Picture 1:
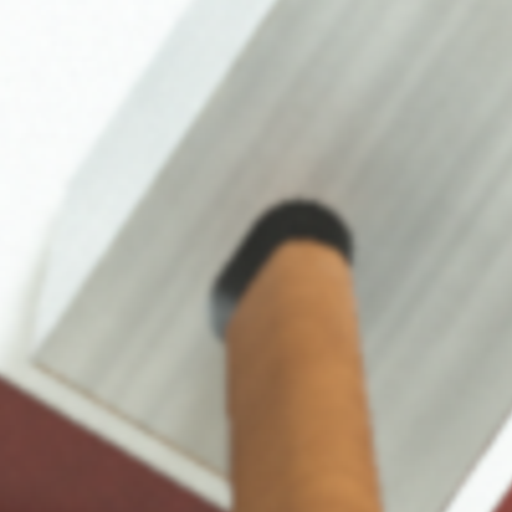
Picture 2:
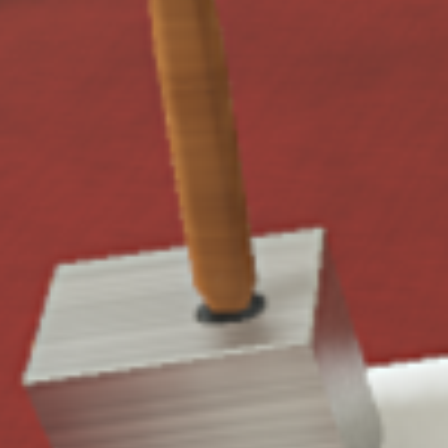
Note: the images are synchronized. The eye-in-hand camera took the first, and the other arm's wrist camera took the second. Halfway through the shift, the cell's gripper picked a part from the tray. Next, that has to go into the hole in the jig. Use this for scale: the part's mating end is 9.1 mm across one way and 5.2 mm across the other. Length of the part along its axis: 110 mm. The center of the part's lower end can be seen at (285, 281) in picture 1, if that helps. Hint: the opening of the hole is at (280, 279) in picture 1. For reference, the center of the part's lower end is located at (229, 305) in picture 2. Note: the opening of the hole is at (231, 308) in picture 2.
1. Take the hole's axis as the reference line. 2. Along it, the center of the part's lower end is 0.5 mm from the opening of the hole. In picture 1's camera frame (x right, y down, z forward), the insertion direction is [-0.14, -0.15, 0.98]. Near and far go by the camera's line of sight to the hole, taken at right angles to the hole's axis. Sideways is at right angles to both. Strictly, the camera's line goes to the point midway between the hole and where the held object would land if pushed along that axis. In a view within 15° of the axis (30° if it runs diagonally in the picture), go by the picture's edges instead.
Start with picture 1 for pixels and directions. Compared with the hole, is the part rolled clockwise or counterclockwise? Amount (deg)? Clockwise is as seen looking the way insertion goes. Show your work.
Across its leading end, its midline runs from (263, 268) to (307, 294)
Matched to the hole, that would run from (263, 268) to (307, 294)
So it's rolled about 0°
Final answer: 0°
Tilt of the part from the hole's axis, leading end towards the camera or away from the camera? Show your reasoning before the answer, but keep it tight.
Leading end at (285, 281)
20 mm back along its center line: (299, 447)
If it were straight, that would be at (295, 391)
The difference has a component of 57.7 px away from the camera
At about 18.3 px/mm, that's 57.7 / 18.3 = 3.2 mm
Its tail end leans asin(3.2 / 20) = 9° that way, so its leading end points towards the camera
Final answer: towards
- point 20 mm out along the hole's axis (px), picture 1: (289, 389)
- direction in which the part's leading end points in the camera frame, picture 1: [-0.14, -0.30, 0.94]
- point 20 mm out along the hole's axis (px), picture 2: (193, 199)
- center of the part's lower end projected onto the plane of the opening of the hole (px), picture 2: (230, 307)
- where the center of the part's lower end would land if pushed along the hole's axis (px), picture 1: (285, 279)
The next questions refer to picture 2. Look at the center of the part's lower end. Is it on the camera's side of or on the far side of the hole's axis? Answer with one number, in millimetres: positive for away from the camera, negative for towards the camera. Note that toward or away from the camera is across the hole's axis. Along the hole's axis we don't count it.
0.3
